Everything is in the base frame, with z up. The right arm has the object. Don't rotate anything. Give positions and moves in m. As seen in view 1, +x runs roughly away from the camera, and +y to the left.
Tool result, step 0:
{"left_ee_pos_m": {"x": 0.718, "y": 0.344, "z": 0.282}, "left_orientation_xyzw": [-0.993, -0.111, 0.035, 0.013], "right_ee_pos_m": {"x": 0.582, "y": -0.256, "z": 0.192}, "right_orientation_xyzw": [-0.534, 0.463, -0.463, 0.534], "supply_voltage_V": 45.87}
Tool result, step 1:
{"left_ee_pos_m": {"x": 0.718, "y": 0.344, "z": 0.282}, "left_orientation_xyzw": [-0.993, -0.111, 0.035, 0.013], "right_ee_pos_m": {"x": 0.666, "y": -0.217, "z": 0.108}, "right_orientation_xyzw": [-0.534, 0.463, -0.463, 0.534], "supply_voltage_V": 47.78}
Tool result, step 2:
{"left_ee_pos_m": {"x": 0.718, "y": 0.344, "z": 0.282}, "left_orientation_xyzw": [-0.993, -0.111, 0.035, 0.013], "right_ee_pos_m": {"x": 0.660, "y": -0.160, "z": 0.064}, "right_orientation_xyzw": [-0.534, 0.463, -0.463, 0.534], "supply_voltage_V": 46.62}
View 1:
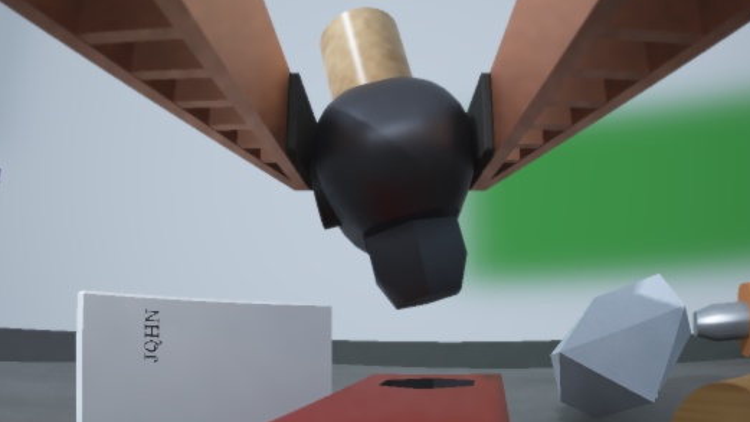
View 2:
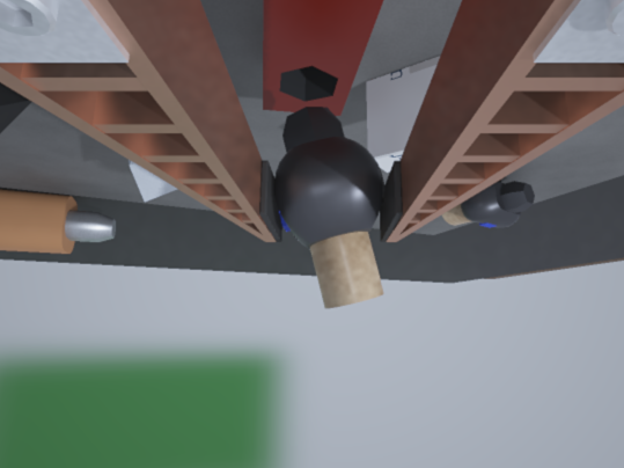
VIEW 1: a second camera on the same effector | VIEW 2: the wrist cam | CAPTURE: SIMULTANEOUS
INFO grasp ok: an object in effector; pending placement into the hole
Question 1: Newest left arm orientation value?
[-0.993, -0.111, 0.035, 0.013]
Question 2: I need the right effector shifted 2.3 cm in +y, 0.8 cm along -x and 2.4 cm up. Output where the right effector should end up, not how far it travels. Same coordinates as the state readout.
{"x": 0.652, "y": -0.137, "z": 0.088}
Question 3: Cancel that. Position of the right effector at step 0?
{"x": 0.582, "y": -0.256, "z": 0.192}
